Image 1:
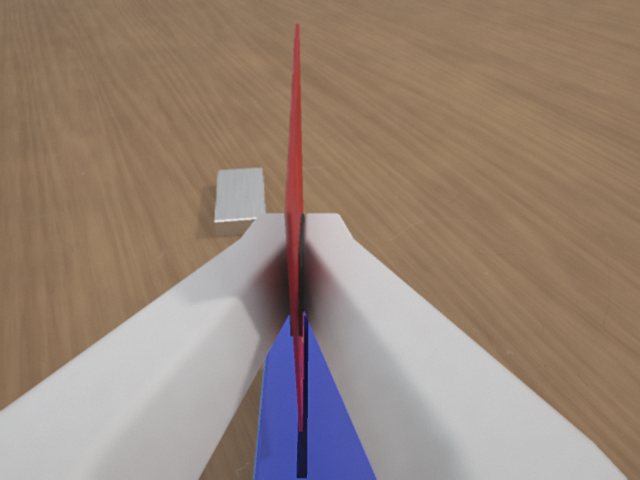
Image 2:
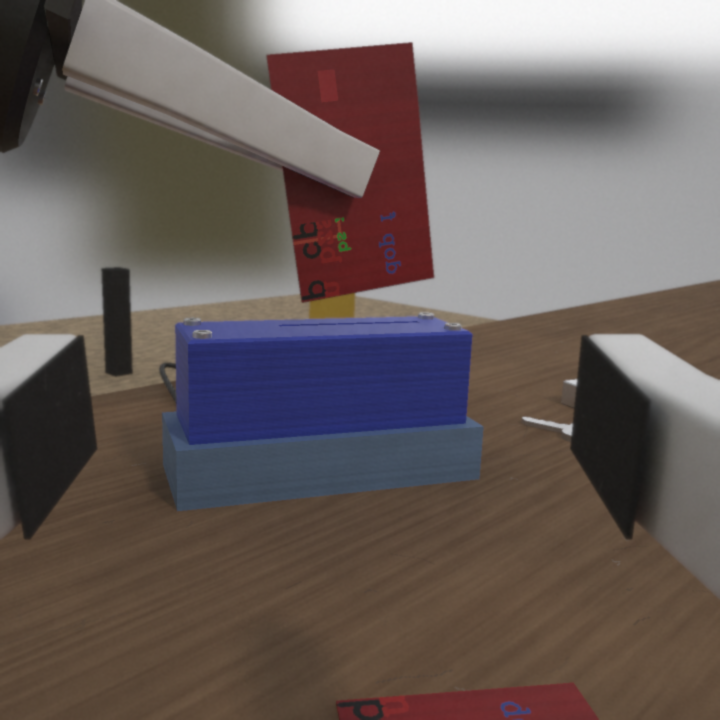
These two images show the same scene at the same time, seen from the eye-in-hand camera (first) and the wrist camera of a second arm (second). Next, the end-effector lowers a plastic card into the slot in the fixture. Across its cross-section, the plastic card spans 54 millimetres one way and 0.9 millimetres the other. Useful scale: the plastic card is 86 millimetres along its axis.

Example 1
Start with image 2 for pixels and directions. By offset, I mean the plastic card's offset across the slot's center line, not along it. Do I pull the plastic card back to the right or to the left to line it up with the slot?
left

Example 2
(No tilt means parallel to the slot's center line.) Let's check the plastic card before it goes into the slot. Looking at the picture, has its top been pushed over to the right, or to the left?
Left

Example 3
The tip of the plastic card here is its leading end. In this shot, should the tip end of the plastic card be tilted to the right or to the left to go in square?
It should be tilted to the left.

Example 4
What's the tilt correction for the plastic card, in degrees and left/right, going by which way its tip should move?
9° left

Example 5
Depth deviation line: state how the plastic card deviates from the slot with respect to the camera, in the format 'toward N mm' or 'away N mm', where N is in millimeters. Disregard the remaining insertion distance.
away 3 mm

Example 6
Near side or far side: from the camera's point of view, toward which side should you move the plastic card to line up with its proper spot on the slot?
Near side

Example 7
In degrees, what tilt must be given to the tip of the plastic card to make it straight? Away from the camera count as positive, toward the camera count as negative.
-3°

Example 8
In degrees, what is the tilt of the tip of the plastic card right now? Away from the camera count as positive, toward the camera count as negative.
+3°

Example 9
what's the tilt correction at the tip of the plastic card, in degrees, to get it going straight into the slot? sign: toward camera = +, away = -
+3°
